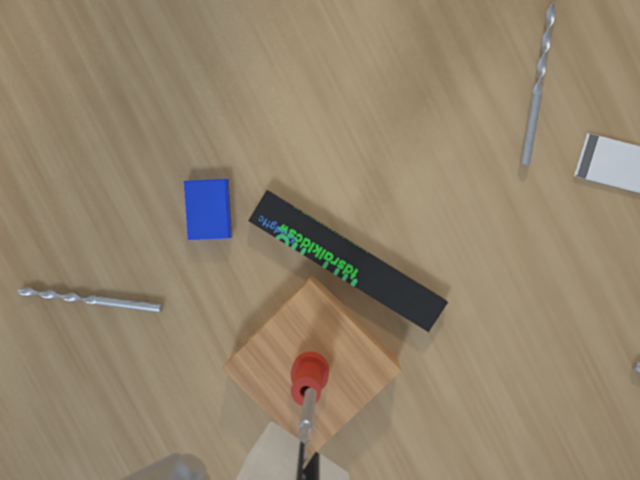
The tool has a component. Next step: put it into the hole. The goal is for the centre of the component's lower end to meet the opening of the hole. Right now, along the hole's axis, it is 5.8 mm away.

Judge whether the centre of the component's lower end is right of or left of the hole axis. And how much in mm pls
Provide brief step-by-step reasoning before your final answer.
Leading end at (310, 393), hole at (305, 391)
Gap along the axis ≈ 5.8 mm
Pushed straight in, it lands at (312, 387)
Its miss has a component of 5.2 px right
Scale that way ≈ 2.9 px/mm
Offset = 5.2 / 2.9 = 1.8 mm
=> Right, 1.8 mm
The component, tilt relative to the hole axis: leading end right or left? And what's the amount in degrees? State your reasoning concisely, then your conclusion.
Leading end at (310, 393)
30 mm back along its center line: (304, 431)
If it were straight, that would be at (302, 435)
The difference has a component of 1.2 px right
At about 3.65 px/mm, that's 1.2 / 3.65 = 0.3 mm
Its back end leans asin(0.3 / 30) = 1° that way, so its leading end points left
=> Left, 1°
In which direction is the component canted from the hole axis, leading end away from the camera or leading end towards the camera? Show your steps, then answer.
Leading end at (310, 393)
30 mm back along its center line: (304, 431)
If it were straight, that would be at (302, 435)
The difference has a component of 4.1 px towards the camera
At about 3.5 px/mm, that's 4.1 / 3.5 = 1.2 mm
Its back end leans asin(1.2 / 30) = 2° that way, so its leading end points away from the camera
=> Away
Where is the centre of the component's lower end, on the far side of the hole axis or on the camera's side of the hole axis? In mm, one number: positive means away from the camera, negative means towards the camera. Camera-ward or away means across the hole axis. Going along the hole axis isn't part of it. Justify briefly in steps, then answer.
Leading end at (310, 393), hole at (305, 391)
Gap along the axis ≈ 5.8 mm
Pushed straight in, it lands at (312, 387)
Its miss has a component of 6.0 px towards the camera
Scale that way ≈ 2.81 px/mm
Offset = 6.0 / 2.81 = 2.1 mm
=> -2.1
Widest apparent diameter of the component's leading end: 11 px
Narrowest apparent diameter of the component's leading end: 11 px
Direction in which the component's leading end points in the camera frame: [0.04, -0.05, 1.00]
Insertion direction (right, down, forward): [0.06, -0.08, 1.00]
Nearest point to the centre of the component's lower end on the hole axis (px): (304, 398)
